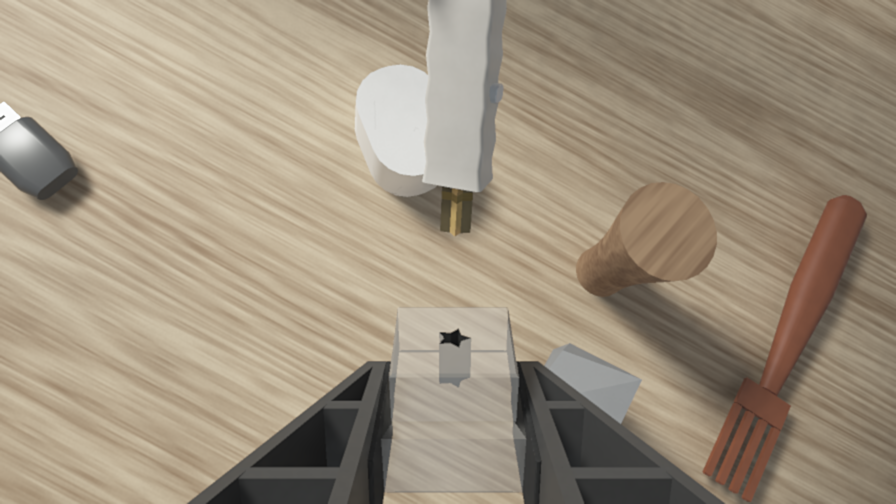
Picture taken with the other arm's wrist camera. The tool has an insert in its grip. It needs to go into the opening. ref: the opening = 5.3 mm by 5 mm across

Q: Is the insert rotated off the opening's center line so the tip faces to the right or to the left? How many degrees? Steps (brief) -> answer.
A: Tip at (455, 230)
30 mm back along its center line: (467, 11)
If it were straight, that would be at (456, 11)
The difference has a component of 10.8 px to the right
At about 8.08 px/mm, that's 10.8 / 8.08 = 1.3 mm
Its rear end leans asin(1.3 / 30) = 2° that way, so its tip points to the left
So: 2° left
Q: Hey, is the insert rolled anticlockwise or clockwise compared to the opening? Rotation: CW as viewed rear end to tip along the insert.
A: Clockwise
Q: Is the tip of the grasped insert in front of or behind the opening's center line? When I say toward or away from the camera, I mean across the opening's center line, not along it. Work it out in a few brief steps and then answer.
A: Tip at (455, 230), opening at (453, 337)
Gap along the axis ≈ 18.2 mm
Pushed straight in, it lands at (454, 333)
Its miss has a component of 4.0 px away from the viewer
Scale that way ≈ 3.69 px/mm
Offset = 4.0 / 3.69 = 1.1 mm
So: Behind
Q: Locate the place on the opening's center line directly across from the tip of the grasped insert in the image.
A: (453, 233)
